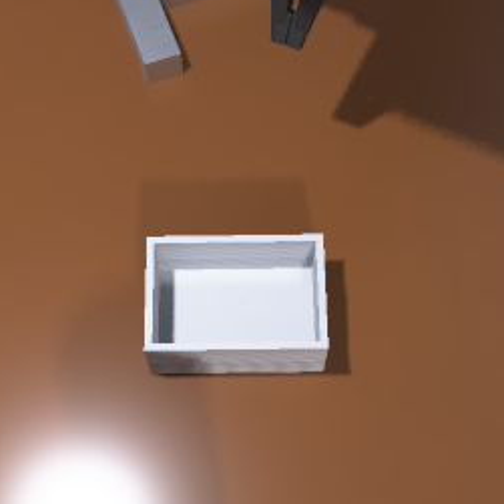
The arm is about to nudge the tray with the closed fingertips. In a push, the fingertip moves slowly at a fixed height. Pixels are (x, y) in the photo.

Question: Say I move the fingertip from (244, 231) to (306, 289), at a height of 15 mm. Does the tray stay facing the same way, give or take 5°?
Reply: No.
